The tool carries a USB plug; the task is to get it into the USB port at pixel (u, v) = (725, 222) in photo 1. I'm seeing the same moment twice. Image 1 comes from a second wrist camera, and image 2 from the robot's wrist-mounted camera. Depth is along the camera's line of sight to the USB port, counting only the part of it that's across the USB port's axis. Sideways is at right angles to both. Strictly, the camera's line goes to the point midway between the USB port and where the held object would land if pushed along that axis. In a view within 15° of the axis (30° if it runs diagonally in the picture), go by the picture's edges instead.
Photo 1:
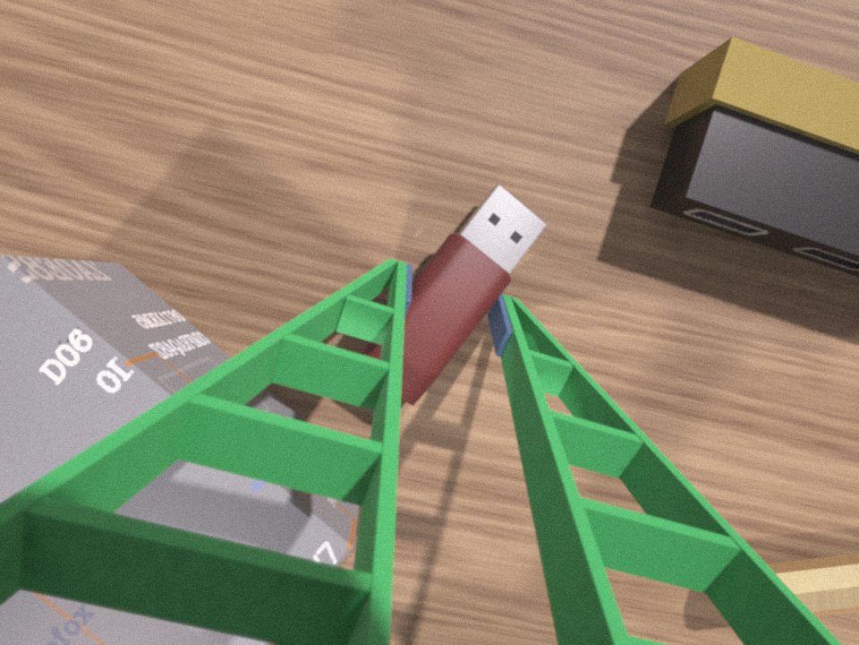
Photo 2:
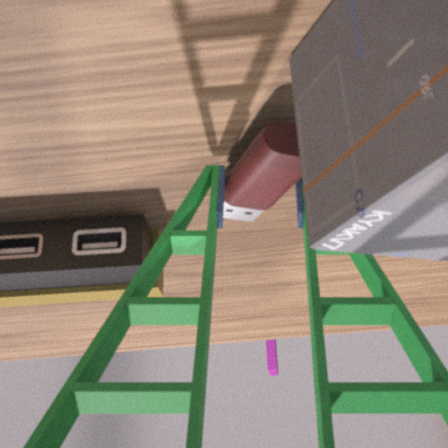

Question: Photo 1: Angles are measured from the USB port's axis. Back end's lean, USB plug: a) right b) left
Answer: b

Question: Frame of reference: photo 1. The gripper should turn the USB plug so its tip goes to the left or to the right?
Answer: So the tip goes to the left.

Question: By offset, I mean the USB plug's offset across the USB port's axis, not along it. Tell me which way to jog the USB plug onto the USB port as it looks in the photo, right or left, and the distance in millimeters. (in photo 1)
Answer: Right, 36.9 millimeters

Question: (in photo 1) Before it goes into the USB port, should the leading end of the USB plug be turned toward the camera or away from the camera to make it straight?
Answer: toward

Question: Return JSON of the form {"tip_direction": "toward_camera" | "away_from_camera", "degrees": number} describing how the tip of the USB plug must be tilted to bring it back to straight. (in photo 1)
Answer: {"tip_direction": "toward_camera", "degrees": 8.3}
